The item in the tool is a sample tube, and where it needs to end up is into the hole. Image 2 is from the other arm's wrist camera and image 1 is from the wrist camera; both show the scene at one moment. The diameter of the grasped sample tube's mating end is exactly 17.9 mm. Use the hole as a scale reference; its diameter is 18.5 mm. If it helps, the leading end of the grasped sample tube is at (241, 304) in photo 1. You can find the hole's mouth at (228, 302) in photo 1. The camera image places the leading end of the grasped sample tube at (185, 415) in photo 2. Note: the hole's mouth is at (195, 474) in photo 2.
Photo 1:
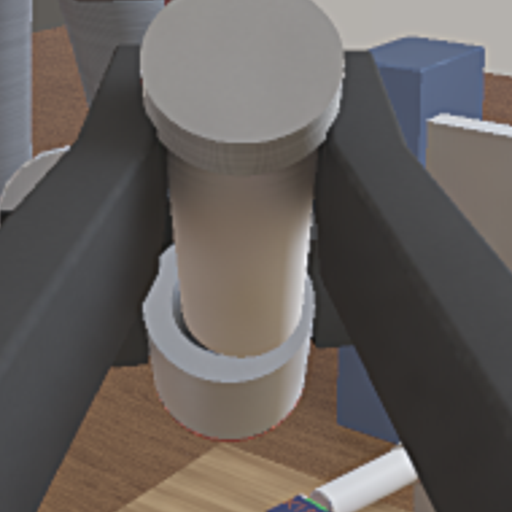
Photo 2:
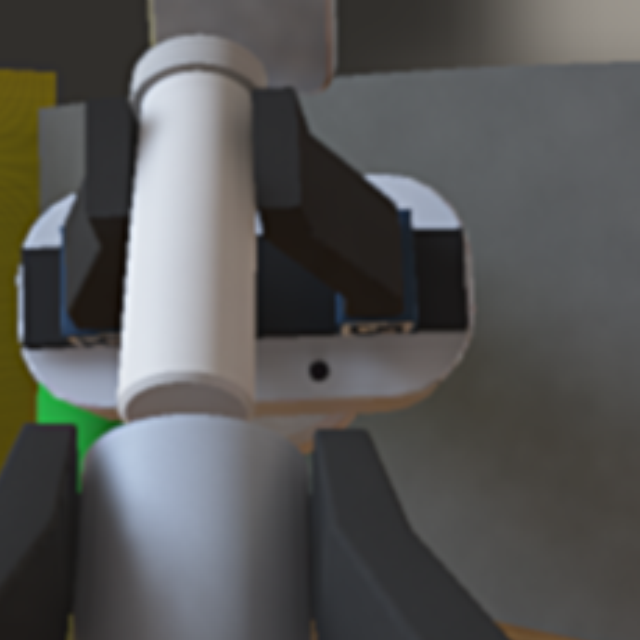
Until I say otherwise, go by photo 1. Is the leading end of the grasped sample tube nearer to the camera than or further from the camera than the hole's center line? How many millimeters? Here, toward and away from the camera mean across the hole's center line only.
6.0 mm nearer
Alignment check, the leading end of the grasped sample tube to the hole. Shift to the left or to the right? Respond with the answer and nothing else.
Left
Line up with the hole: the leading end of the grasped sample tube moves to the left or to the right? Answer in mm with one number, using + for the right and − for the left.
-2.0
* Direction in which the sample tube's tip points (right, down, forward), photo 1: [-0.07, 0.53, 0.84]
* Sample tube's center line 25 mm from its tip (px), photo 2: (191, 264)
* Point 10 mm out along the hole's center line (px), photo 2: (196, 404)
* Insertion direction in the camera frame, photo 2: [0.01, 0.89, -0.46]
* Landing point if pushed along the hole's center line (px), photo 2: (183, 498)
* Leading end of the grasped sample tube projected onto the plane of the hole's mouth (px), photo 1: (241, 336)
